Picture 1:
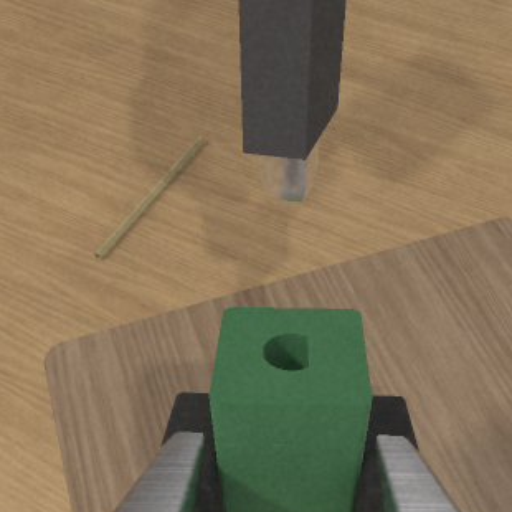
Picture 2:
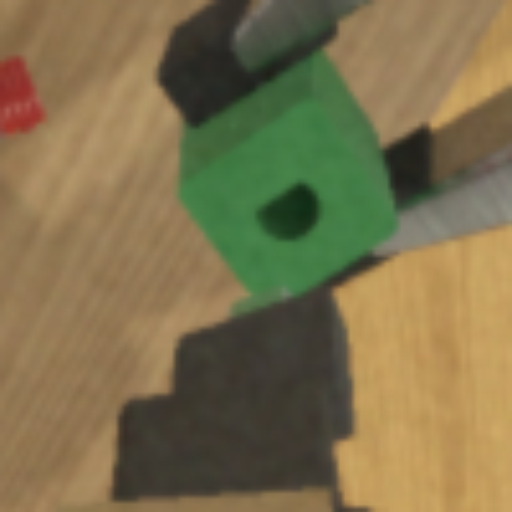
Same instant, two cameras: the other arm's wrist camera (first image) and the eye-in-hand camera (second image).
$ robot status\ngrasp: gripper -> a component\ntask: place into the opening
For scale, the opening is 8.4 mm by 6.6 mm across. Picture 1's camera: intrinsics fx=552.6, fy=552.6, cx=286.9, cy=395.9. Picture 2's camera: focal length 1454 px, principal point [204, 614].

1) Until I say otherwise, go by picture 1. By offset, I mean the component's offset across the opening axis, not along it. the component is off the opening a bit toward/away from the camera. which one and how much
away, 4.5 mm

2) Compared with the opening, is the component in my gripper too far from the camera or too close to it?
It's too far from the camera.

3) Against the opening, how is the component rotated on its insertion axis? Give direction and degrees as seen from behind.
Clockwise 13°

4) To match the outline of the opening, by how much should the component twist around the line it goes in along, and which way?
Anticlockwise, 13°.

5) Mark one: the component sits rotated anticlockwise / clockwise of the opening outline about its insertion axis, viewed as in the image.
clockwise
